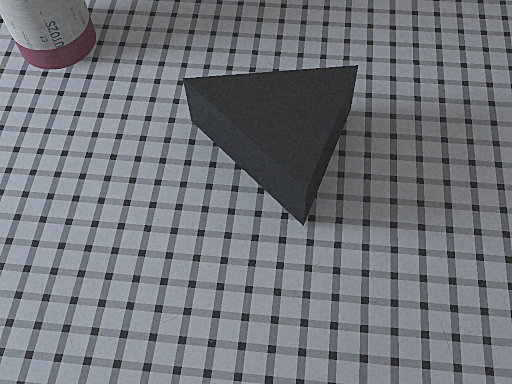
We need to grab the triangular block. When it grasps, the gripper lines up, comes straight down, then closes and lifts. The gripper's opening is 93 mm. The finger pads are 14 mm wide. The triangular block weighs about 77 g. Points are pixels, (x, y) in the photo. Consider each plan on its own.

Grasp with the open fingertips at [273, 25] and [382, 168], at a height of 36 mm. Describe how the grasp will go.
The fingers miss it, and close on air.

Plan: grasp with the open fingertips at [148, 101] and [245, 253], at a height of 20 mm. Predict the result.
The fingers miss it, and close on air.
